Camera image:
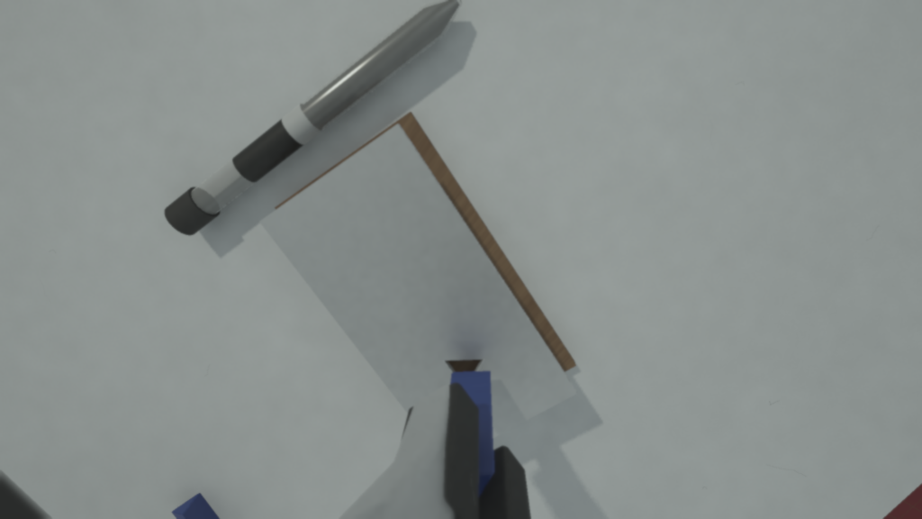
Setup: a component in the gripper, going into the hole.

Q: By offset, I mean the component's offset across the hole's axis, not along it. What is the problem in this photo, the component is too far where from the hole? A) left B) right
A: B
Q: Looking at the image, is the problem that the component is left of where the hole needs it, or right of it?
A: It's right of it.
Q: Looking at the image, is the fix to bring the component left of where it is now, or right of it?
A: The fix is to bring it left.
